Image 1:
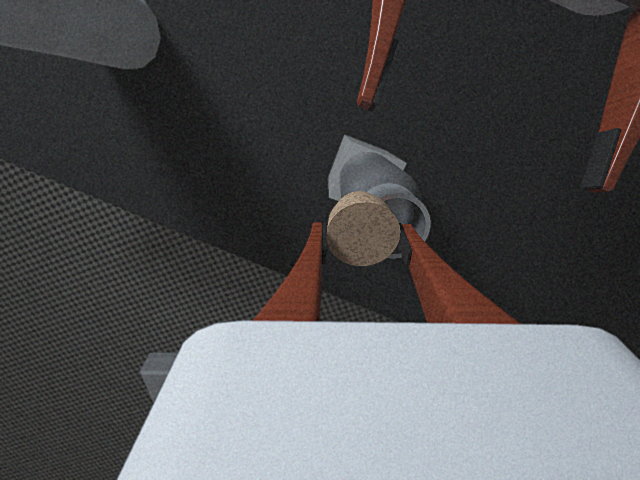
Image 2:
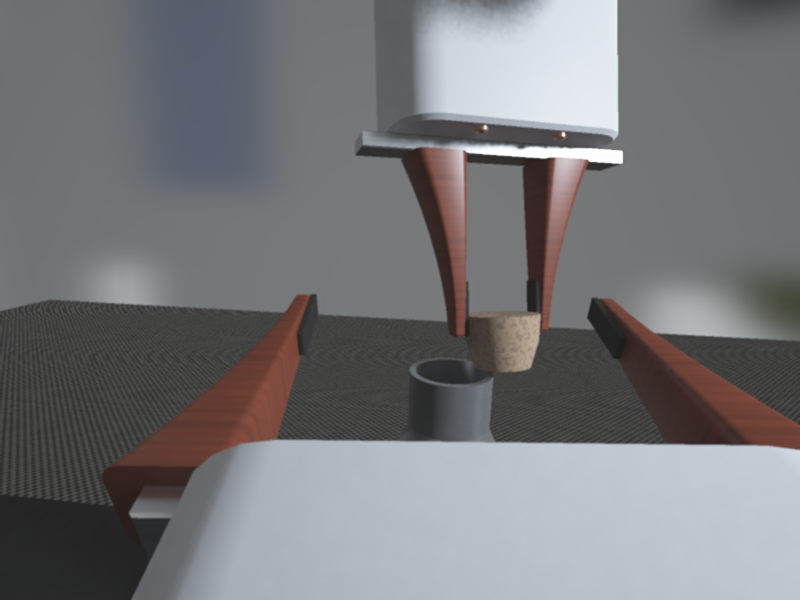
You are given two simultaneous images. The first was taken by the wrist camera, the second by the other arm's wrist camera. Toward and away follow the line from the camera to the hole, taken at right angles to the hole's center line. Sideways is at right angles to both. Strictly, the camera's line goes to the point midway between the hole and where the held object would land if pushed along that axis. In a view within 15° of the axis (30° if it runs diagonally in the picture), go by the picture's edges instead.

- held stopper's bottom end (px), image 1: (358, 213)
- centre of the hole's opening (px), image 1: (395, 226)
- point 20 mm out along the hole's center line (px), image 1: (404, 241)
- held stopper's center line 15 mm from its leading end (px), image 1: (361, 227)
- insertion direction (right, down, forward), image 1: [0.00, -0.33, 0.94]
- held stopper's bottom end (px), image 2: (502, 366)
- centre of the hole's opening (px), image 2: (451, 371)
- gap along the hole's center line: 3 mm
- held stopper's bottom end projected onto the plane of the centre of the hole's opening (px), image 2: (501, 373)
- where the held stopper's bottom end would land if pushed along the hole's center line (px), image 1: (357, 211)

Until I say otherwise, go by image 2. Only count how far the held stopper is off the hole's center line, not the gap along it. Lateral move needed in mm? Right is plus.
-21 mm

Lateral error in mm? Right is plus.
21 mm

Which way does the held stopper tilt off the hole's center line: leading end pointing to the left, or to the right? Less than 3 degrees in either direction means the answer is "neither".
right

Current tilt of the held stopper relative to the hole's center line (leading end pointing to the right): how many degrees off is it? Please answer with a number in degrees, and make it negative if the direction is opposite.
5

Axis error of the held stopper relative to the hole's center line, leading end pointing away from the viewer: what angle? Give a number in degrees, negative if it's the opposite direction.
-8

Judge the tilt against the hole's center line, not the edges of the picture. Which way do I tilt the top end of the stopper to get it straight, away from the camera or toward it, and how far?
Toward the camera, 8 degrees
